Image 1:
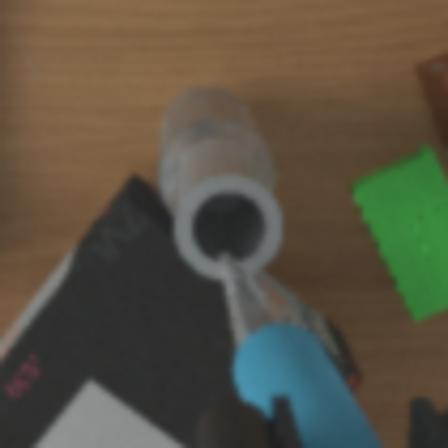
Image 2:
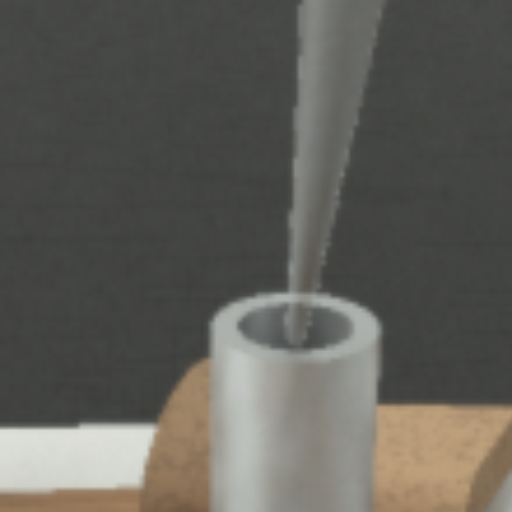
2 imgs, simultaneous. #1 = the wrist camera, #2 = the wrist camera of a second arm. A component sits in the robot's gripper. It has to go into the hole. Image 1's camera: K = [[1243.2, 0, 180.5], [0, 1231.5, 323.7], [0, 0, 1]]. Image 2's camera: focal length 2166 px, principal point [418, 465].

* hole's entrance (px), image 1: [228, 228]
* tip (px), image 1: [225, 257]
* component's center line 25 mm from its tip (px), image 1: [251, 309]
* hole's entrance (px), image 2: [296, 326]
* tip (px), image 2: [295, 341]
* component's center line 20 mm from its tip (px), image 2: [321, 152]
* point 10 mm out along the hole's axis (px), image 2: [297, 232]
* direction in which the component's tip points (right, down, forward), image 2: [-0.15, 0.85, 0.51]
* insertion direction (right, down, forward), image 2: [-0.04, 0.88, 0.46]
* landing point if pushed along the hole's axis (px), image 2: [295, 345]
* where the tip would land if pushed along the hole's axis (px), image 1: [225, 257]

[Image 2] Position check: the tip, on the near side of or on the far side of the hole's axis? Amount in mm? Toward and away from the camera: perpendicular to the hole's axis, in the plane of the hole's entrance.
4.6 mm to the near side

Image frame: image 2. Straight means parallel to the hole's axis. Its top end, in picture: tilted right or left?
right

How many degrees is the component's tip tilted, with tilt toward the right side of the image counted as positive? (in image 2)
-6°

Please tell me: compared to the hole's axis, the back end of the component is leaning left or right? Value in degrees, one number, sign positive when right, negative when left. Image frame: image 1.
6

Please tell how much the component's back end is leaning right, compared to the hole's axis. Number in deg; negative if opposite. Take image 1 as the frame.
6

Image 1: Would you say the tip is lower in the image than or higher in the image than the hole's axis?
lower

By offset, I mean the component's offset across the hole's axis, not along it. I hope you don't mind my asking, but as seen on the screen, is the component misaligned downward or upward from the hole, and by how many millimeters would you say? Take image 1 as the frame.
Downward, 4.6 mm
